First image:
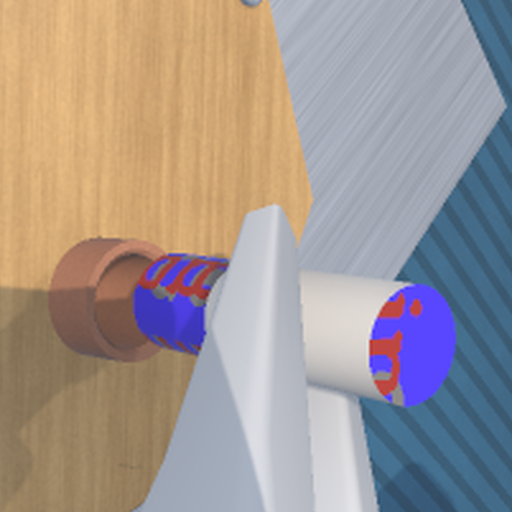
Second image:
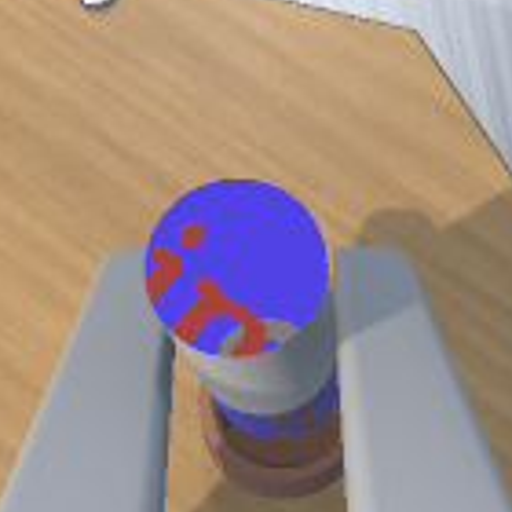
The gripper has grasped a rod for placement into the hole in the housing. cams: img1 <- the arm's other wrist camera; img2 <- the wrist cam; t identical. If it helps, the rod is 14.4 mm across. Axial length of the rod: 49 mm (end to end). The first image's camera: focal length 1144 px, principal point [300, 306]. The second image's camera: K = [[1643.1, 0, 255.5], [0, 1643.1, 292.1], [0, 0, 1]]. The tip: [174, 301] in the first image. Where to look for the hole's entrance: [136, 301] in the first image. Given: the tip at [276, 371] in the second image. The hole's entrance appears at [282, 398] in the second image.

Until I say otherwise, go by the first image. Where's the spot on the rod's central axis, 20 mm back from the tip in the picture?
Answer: [258, 316]
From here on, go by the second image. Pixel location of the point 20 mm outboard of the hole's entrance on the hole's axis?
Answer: [281, 344]
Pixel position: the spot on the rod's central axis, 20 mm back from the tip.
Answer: [262, 336]
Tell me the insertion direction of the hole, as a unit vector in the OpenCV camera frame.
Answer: [0.02, 0.33, 0.94]
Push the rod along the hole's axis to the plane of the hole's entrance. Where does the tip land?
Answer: [277, 394]
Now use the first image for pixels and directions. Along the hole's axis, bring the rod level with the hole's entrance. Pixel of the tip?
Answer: [136, 296]
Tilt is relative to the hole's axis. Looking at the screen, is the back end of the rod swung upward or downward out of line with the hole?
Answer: downward
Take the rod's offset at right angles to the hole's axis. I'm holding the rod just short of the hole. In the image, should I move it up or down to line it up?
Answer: down
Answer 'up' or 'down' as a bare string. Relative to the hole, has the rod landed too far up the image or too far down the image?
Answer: up
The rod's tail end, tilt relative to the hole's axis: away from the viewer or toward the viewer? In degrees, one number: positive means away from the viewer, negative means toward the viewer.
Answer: -7
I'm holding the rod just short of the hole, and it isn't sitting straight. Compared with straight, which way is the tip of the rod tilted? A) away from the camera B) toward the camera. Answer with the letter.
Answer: A
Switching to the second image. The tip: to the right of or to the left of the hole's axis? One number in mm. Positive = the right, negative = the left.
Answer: -0.6
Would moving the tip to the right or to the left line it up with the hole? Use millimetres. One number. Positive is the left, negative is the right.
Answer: -0.6
